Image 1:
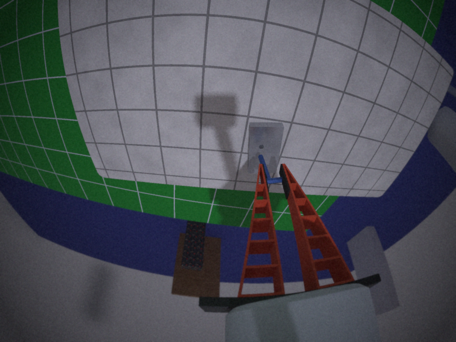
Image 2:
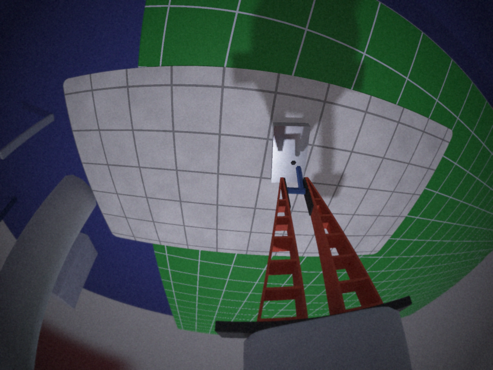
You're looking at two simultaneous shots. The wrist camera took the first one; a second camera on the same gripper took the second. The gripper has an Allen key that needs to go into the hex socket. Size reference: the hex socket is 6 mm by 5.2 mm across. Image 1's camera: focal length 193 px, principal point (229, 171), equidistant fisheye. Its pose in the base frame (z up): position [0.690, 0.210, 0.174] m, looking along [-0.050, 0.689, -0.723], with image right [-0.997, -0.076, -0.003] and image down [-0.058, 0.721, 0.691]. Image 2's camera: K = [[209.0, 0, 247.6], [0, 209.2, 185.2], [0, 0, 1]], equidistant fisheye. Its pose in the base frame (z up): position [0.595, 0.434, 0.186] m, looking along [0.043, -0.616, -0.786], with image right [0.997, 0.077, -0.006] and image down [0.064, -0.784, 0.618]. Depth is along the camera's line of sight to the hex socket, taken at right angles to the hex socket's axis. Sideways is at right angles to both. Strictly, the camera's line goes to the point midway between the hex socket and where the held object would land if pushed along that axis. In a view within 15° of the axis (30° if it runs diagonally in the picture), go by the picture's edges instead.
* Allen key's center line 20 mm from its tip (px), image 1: (265, 169)
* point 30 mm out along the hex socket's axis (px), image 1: (265, 165)
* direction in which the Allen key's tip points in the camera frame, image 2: [0.11, -0.61, 0.78]
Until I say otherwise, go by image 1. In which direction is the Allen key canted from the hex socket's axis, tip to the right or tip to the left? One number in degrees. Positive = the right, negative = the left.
-6
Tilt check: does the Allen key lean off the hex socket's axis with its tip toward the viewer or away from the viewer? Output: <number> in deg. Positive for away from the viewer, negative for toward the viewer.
-2
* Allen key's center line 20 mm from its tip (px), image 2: (300, 180)
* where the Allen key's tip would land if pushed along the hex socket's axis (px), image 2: (296, 160)
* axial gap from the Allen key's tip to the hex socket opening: 13.0 mm
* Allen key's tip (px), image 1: (260, 156)
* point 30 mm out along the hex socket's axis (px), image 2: (299, 180)
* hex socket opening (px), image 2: (293, 162)
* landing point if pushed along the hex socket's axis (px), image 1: (259, 148)
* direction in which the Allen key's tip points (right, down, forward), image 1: [-0.10, -0.69, 0.72]
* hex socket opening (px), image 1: (261, 146)
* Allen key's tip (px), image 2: (298, 167)
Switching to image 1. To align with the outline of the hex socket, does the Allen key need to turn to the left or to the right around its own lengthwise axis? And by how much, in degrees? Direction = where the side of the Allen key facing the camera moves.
Unclear from this view: somewhere between 22° left and 30° right. I'd look again from closer, or from another side.
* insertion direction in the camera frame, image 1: [0.00, -0.69, 0.72]
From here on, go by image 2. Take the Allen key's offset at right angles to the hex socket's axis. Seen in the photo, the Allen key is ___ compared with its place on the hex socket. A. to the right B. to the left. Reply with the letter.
A
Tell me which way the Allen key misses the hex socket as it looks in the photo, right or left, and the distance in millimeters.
Right, 3.1 millimeters
